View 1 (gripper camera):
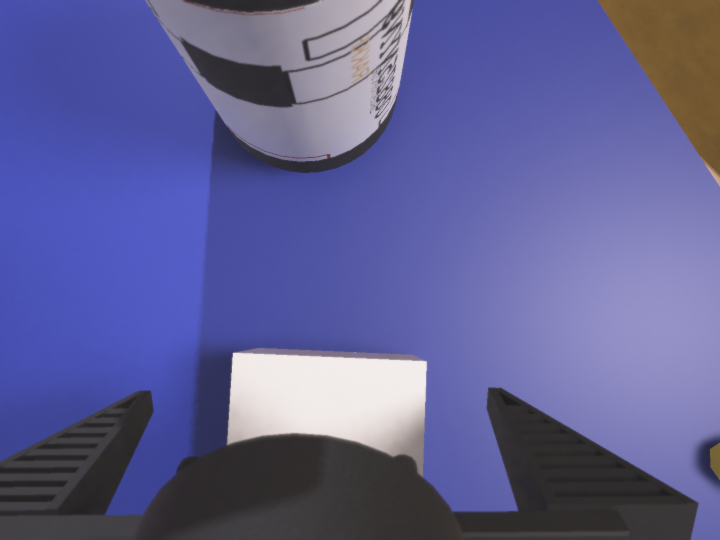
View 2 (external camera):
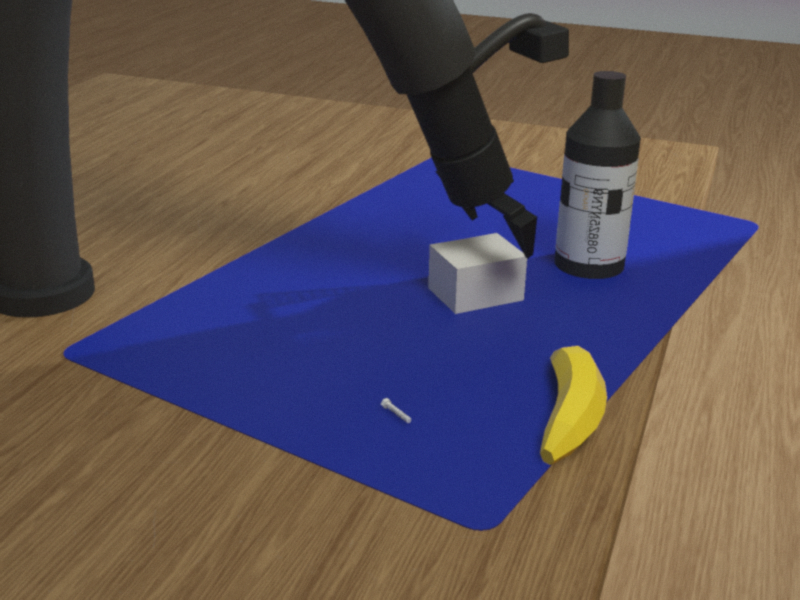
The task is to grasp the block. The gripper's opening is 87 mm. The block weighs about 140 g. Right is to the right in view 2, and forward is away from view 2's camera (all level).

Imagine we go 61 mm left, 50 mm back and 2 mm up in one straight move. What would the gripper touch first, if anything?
Nothing
